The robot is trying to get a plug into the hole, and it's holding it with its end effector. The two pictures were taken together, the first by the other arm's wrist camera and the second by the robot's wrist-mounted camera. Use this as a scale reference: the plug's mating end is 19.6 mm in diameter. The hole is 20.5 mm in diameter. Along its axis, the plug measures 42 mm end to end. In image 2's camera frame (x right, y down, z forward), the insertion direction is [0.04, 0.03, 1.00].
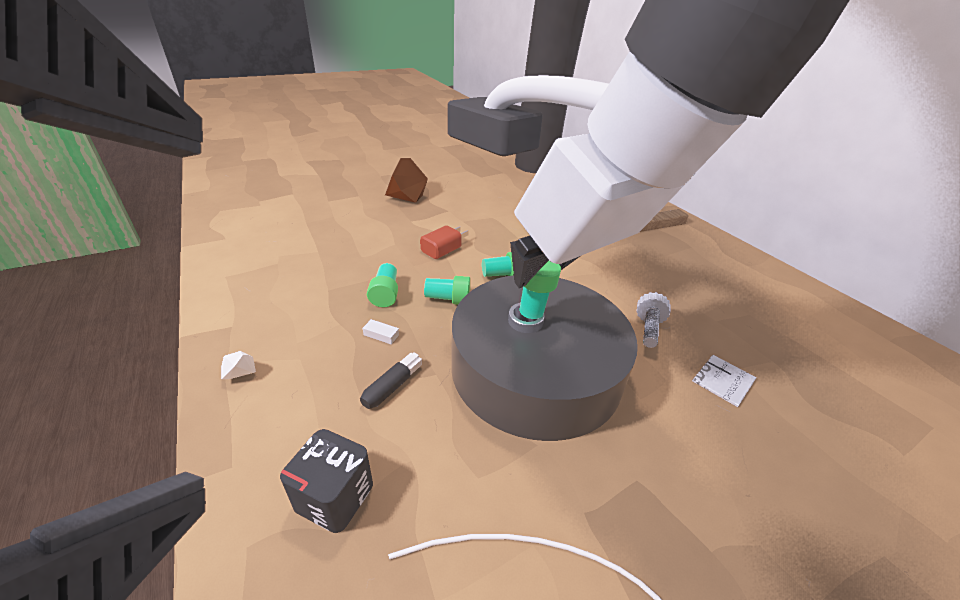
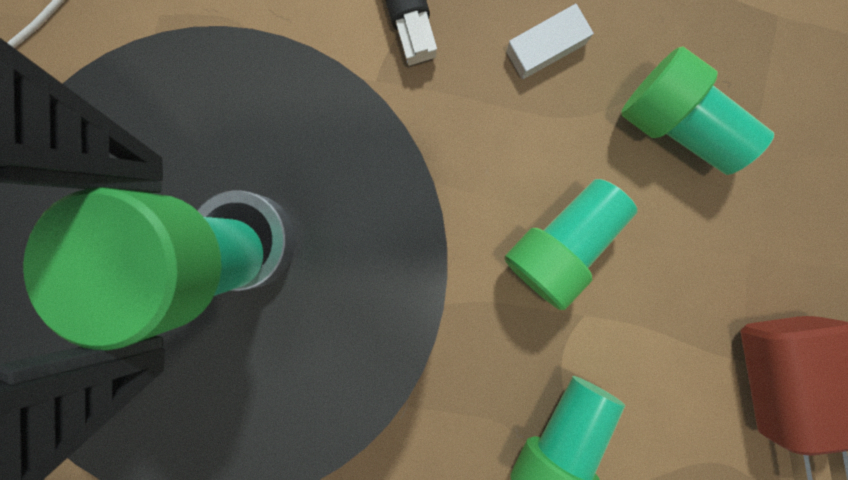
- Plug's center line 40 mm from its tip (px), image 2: x=104, y=268
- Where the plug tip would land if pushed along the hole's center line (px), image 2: x=230, y=254
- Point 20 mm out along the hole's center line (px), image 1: x=529, y=292
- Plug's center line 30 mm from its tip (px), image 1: x=538, y=279
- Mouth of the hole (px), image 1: x=526, y=313
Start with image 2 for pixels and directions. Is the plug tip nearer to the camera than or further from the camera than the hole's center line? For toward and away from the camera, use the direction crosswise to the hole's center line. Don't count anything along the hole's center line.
Further
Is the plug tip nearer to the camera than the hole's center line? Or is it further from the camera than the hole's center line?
Further
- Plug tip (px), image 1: x=531, y=311
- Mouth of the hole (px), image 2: x=235, y=240
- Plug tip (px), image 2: x=229, y=254
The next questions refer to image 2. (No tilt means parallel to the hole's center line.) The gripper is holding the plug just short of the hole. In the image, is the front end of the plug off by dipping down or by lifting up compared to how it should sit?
up
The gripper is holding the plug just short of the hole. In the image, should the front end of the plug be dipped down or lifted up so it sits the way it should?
down
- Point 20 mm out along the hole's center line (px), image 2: x=190, y=238
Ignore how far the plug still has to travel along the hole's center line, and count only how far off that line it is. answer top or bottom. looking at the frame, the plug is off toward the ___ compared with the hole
bottom
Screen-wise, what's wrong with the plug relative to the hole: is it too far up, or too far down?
It's too far down on the screen.
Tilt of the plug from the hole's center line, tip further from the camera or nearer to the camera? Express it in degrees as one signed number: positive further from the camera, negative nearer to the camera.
-2
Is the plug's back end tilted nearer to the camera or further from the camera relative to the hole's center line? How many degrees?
Further, 2°
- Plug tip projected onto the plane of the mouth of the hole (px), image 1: x=531, y=311
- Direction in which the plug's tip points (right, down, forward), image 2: [0.07, -0.03, 1.00]
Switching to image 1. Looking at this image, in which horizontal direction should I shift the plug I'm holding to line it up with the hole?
To the left.
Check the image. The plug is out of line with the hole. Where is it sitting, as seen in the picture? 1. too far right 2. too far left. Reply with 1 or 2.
1
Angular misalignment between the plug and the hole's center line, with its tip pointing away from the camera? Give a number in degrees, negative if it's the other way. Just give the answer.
-1
